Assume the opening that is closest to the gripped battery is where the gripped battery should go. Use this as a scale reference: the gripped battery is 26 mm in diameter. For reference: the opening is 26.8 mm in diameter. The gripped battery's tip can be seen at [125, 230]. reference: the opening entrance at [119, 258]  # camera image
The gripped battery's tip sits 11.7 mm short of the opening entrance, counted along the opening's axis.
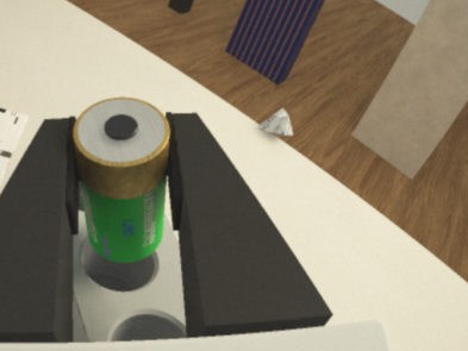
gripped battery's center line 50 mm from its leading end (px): [121, 128]
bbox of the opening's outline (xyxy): [81, 229, 155, 289]
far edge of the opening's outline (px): [127, 231]
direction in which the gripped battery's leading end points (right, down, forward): [0.04, 0.61, 0.79]
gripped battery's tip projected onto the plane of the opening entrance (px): [119, 251]
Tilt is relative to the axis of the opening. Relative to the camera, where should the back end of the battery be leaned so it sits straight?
Away from the camera
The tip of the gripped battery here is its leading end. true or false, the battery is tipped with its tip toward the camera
false
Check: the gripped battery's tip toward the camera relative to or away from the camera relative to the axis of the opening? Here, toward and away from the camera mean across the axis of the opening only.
away
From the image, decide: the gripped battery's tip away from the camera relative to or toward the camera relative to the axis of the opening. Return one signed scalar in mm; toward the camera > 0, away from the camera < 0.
-3.3
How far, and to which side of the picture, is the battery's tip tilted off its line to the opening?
10° to the right
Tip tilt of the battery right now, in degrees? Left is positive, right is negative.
-10°
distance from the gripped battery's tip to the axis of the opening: 3.4 mm
